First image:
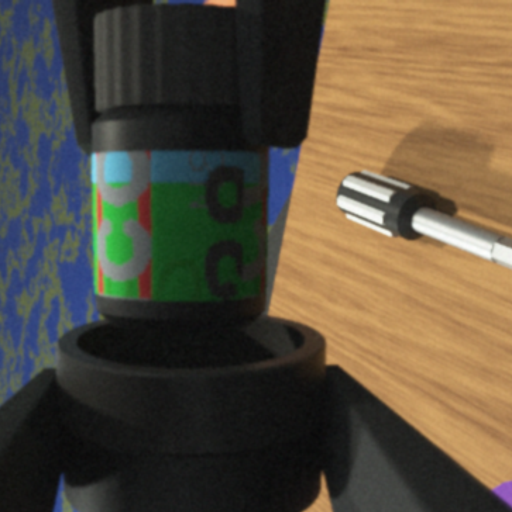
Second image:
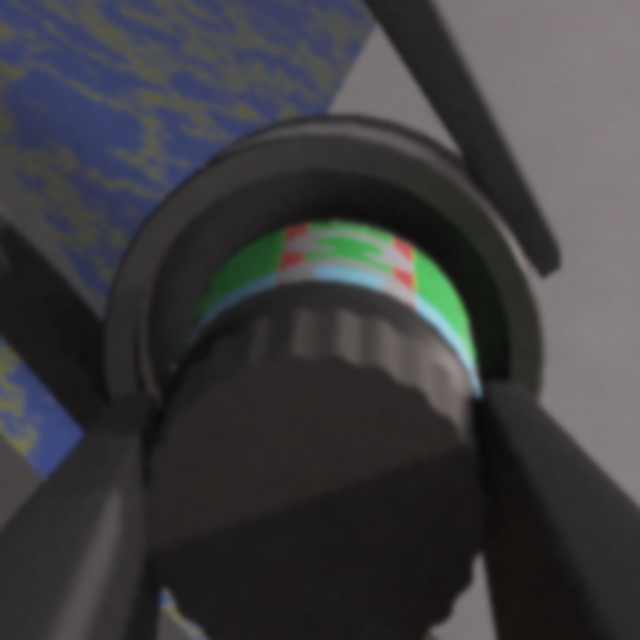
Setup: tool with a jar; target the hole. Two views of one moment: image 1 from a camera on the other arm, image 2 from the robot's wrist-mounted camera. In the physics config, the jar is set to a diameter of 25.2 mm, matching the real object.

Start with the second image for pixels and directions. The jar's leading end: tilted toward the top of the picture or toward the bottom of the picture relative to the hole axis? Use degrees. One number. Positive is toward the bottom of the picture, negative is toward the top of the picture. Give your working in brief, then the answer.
Leading end at (328, 351)
30 mm back along its center line: (318, 463)
If it were straight, that would be at (304, 431)
The difference has a component of 31.7 px toward the bottom of the picture
At about 13.0 px/mm, that's 31.7 / 13.0 = 2.4 mm
Its tail end leans asin(2.4 / 30) = 5° that way, so its leading end points toward the top of the picture
So: -5
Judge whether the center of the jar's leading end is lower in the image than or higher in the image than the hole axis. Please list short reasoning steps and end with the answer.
Leading end at (328, 351), hole at (320, 359)
Gap along the axis ≈ 2.6 mm
Pushed straight in, it lands at (330, 345)
Its miss has a component of 13.6 px toward the top of the picture
Scale that way ≈ 10.83 px/mm
Offset = 13.6 / 10.83 = 1.3 mm
So: higher
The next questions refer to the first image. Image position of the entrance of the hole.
(190, 337)
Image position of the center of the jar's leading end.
(180, 321)
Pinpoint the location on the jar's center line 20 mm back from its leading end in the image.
(181, 183)
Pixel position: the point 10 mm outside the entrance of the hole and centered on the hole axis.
(189, 271)
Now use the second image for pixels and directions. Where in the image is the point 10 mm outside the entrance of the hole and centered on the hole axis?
(313, 382)
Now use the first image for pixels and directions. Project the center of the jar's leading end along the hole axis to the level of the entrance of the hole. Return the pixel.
(181, 338)
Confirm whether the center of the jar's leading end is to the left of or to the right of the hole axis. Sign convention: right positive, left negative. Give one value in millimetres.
-1.4
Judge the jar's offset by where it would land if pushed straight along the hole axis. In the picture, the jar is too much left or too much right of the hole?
Too much left
